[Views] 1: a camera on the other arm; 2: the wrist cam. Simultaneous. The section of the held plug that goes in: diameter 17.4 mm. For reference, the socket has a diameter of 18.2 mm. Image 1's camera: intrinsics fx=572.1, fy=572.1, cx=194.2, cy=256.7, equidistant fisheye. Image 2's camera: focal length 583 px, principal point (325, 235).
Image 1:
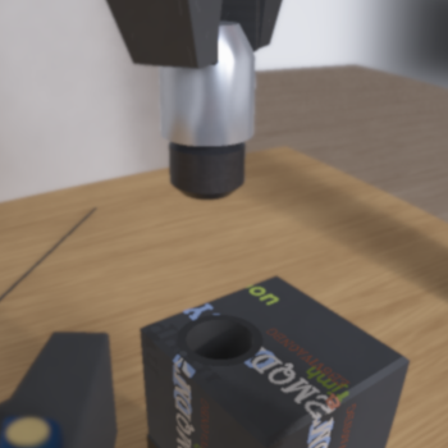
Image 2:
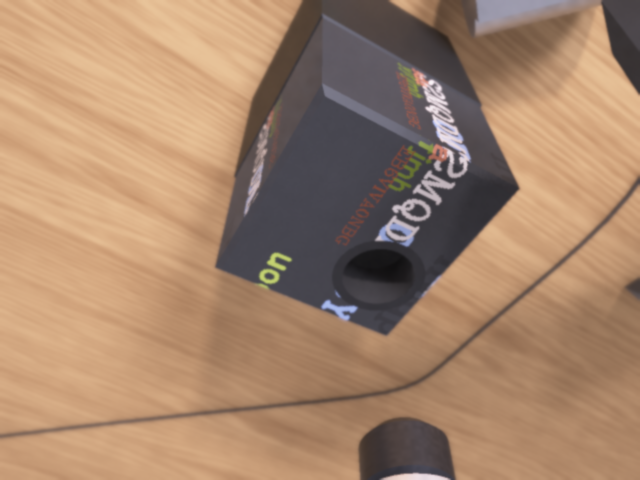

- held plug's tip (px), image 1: (207, 190)
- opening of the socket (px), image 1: (219, 339)
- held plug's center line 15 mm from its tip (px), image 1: (207, 128)
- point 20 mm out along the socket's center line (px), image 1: (221, 274)
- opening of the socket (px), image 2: (378, 277)
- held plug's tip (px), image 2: (402, 435)
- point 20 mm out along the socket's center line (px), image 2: (385, 336)
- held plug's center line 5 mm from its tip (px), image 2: (404, 459)
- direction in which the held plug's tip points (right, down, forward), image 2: [0.00, -0.61, 0.79]
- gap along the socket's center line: 42.8 mm
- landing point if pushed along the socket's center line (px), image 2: (384, 286)
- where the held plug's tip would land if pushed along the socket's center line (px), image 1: (206, 339)

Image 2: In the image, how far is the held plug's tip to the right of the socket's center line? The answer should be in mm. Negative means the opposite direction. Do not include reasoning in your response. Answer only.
1.2

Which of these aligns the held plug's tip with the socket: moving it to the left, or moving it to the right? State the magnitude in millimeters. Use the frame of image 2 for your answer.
left, 1.2 mm

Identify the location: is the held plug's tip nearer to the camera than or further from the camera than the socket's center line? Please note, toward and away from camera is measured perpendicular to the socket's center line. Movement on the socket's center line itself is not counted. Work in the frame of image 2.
further

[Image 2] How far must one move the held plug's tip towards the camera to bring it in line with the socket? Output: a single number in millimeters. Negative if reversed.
3.4

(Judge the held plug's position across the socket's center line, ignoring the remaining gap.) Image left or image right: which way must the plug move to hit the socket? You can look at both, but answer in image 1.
Image right

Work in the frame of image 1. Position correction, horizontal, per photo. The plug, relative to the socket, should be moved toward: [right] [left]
Right
